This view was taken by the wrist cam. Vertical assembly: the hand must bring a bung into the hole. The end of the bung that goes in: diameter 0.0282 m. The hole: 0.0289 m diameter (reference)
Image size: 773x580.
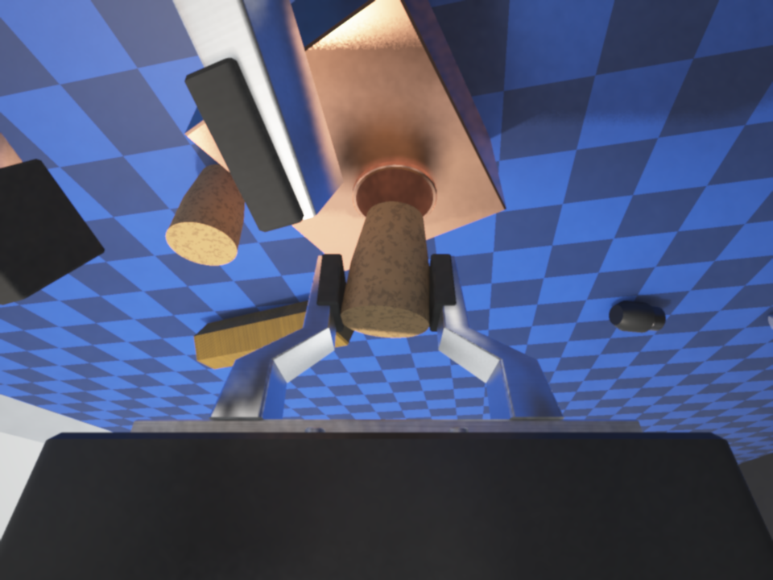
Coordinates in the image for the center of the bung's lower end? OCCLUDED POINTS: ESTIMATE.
[395, 219]
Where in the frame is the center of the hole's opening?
[394, 200]
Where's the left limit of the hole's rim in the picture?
[356, 200]
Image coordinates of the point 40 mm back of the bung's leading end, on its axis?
[384, 317]
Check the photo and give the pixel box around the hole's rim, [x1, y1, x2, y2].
[356, 169, 433, 226]
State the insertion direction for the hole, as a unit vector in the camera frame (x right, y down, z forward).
[0.00, -0.83, 0.55]
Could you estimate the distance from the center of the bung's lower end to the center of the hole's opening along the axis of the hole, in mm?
5 mm
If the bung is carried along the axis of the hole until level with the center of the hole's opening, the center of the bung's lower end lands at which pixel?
[394, 210]
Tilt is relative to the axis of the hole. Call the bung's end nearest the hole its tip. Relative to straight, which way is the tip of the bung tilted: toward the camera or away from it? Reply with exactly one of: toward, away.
toward
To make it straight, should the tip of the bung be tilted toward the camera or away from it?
The tip should be tilted 8° away from the camera.
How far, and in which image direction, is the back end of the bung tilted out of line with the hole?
6° to the left
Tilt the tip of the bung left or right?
Left
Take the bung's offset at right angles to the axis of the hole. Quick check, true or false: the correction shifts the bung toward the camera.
True
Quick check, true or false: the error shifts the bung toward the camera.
False
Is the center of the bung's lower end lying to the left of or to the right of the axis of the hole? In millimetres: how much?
0 mm
